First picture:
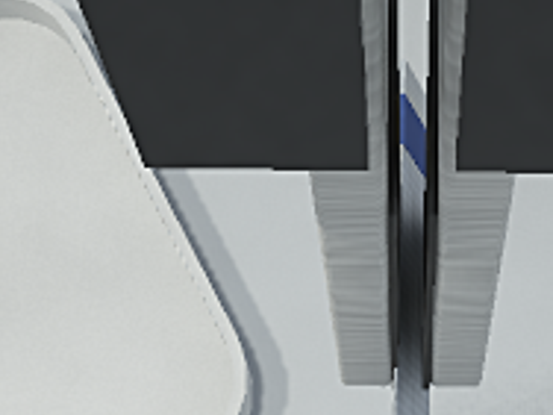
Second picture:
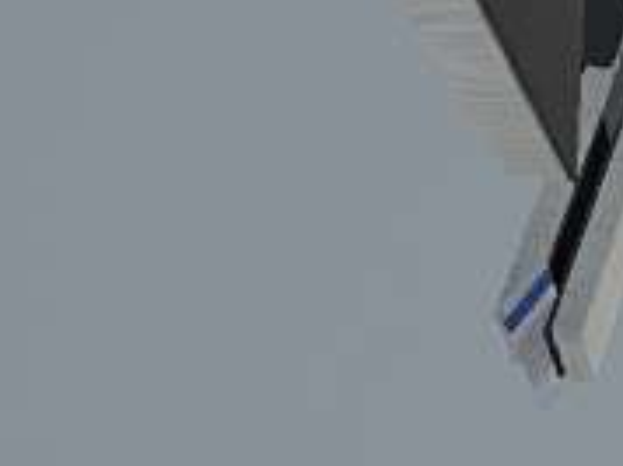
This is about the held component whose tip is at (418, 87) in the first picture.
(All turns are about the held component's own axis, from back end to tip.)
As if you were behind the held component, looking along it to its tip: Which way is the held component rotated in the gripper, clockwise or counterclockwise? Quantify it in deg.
18° counterclockwise
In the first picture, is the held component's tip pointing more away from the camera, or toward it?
away
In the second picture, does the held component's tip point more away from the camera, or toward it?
toward
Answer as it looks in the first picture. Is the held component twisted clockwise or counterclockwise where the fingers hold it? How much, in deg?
18° counterclockwise
